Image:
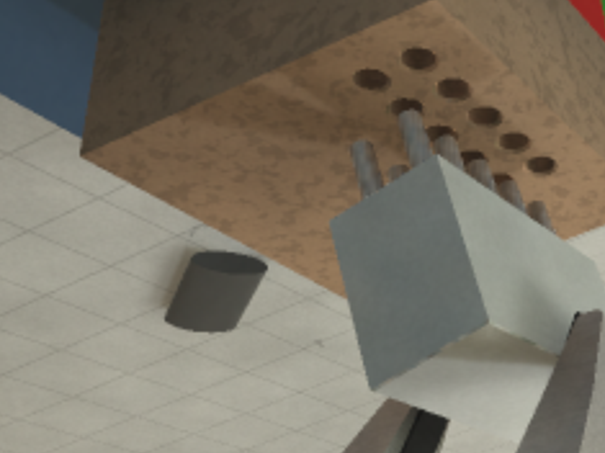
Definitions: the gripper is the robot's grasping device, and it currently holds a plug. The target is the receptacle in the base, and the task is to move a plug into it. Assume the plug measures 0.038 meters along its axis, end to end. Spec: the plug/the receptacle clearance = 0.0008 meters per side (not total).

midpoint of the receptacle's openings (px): (461, 127)
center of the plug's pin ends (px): (454, 179)
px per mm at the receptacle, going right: 6.8
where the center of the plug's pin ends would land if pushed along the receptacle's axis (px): (452, 130)
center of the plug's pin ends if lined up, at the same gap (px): (464, 176)
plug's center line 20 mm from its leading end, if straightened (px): (460, 297)
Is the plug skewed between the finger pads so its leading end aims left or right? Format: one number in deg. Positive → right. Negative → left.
-17
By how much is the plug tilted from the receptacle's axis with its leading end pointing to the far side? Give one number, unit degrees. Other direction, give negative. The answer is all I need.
3
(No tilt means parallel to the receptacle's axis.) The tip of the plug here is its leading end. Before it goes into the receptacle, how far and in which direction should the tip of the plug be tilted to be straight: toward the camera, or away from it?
3° toward the camera
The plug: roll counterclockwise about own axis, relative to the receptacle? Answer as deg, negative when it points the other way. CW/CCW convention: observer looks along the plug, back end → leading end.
1
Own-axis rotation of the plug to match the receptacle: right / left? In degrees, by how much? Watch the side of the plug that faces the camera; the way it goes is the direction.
1° right
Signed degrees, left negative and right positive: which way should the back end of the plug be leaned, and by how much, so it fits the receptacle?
-12°
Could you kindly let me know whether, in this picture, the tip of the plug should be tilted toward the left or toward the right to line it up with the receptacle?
The tip should be tilted toward the right.
